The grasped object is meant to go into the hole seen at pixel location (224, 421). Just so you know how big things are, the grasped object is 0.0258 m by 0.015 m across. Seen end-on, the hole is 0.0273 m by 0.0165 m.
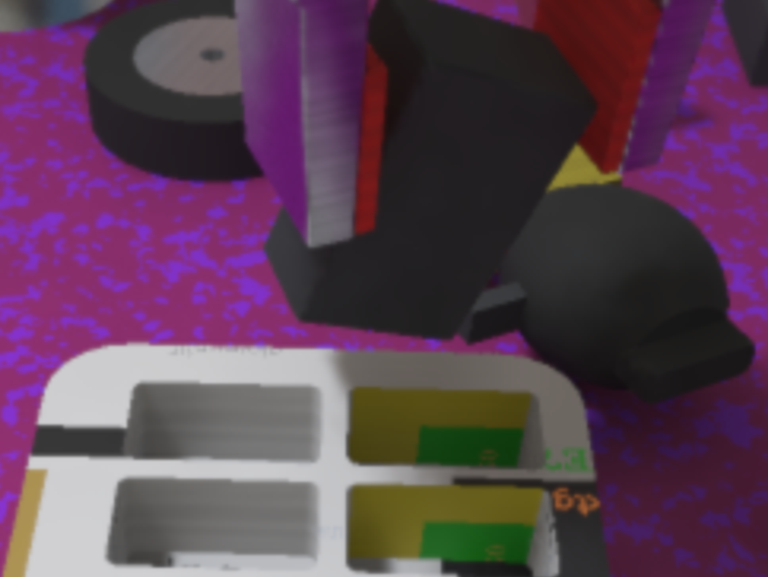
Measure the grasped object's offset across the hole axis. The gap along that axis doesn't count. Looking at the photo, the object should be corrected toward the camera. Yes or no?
Yes

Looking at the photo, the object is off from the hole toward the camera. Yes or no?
No

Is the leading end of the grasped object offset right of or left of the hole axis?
Right

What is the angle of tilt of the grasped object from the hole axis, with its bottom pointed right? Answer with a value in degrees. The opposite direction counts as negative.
-23.3

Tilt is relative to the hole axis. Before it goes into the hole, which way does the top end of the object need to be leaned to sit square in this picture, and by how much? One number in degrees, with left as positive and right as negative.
23.3°

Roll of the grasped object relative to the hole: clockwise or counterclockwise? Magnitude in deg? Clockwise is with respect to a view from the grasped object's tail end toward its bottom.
22.3° counterclockwise

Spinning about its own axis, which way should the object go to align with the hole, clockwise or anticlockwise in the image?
It should go clockwise.

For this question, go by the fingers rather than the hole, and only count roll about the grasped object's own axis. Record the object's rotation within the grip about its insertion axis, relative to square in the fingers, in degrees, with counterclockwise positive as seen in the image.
-2.6°

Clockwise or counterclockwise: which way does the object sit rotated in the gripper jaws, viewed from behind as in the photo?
Clockwise
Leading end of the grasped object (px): x=358, y=296
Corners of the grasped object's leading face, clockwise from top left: x=263, y=249, x=412, y=274, x=449, y=341, x=297, y=321
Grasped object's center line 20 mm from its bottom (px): x=429, y=166
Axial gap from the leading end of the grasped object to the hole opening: 12.6 mm
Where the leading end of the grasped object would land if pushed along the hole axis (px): x=353, y=372
